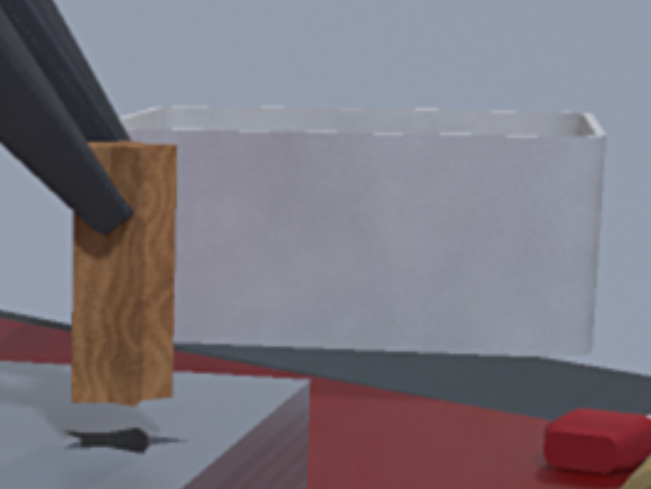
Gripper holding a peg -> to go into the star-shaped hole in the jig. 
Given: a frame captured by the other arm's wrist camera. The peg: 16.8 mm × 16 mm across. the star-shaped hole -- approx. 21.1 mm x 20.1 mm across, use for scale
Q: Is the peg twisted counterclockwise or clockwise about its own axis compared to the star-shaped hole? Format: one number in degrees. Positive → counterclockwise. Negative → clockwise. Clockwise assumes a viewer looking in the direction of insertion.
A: 0.0

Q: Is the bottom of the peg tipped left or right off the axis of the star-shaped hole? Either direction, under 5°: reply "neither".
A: neither

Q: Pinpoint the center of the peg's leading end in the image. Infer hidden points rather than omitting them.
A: (116, 397)

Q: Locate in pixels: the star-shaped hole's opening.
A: (119, 440)

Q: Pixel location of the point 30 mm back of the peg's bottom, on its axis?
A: (119, 206)

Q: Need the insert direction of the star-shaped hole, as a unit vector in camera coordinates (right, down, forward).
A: [-0.01, 0.98, 0.22]

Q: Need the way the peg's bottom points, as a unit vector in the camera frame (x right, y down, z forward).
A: [-0.01, 0.98, 0.21]

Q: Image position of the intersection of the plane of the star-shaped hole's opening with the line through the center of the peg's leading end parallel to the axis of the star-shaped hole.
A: (116, 440)
